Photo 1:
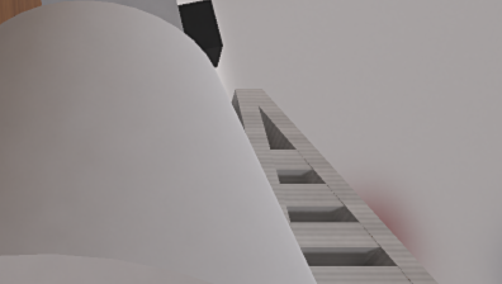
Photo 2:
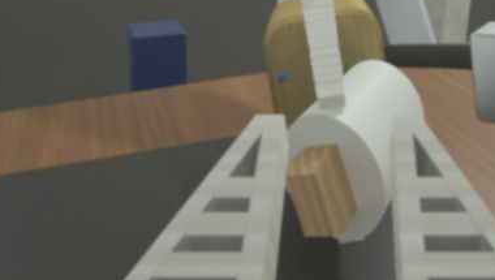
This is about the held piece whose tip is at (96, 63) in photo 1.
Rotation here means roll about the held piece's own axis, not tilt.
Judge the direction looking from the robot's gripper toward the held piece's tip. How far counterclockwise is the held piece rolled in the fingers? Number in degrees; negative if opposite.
-9.7
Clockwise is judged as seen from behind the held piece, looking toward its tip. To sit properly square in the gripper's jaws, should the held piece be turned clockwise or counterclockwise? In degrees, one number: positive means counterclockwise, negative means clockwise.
9.7
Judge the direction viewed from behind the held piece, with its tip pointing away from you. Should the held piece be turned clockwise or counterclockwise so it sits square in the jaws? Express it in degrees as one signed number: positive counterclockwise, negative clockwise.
9.7
